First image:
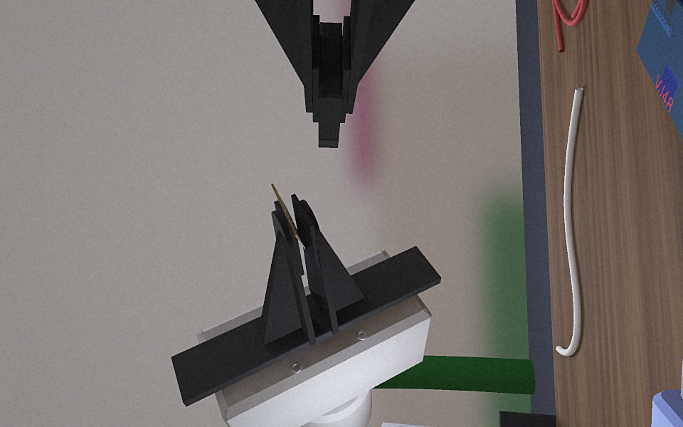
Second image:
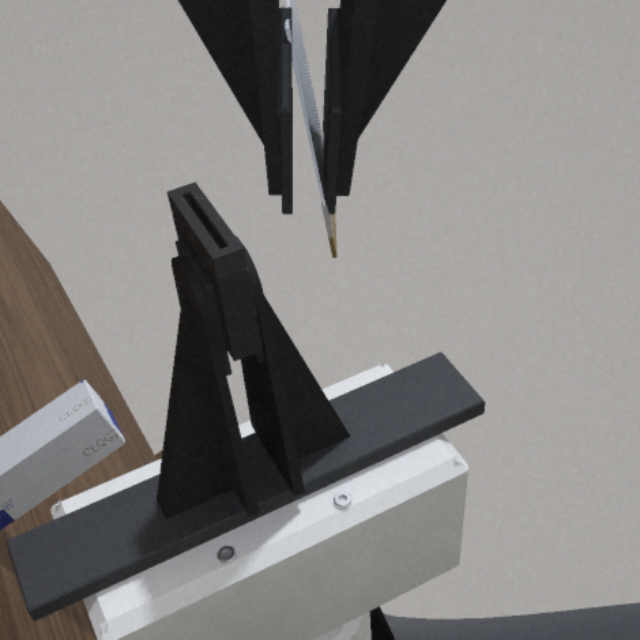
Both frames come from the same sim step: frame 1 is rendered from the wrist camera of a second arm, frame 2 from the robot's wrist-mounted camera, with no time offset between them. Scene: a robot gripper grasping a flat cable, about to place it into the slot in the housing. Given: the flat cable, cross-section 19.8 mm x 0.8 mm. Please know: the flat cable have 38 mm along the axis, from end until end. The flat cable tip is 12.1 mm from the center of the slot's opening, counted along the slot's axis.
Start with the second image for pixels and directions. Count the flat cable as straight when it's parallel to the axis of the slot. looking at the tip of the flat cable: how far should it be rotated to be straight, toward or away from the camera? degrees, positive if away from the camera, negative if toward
+6°
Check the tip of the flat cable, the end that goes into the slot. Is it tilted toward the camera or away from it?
Toward the camera
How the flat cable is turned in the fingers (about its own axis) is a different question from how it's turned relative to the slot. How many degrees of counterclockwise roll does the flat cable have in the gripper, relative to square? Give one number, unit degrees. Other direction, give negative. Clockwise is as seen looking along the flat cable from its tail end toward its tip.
-1
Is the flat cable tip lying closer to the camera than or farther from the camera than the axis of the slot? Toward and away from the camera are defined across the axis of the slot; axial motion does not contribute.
Closer
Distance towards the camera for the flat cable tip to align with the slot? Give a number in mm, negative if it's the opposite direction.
-23.4
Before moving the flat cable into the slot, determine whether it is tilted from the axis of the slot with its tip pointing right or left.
Right
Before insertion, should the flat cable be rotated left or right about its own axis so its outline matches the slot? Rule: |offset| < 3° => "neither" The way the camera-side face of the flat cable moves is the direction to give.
Right
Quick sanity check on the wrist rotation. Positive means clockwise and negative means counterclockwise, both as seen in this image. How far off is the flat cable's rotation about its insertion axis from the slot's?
26°
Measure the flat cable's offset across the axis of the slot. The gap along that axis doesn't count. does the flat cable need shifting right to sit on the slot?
no
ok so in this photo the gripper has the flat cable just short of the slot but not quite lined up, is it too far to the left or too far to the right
too far to the right
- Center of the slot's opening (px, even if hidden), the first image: (328, 114)
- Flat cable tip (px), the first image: (283, 209)
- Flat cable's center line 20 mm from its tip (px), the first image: (290, 220)
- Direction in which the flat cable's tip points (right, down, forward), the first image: [-0.01, -0.21, -0.98]
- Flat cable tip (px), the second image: (333, 225)
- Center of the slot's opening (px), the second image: (203, 218)
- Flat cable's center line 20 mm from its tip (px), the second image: (312, 118)
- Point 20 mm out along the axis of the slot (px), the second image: (185, 130)
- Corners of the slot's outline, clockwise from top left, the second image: (181, 193), (188, 191), (227, 245), (219, 248)
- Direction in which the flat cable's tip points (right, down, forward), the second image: [0.18, 0.72, 0.67]
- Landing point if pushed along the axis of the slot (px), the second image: (337, 278)
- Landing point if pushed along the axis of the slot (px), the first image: (281, 195)
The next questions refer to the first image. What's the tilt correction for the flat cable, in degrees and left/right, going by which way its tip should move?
4° right
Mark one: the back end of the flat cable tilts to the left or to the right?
right
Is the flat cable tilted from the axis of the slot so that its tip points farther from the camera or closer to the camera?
Closer
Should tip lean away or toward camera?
away
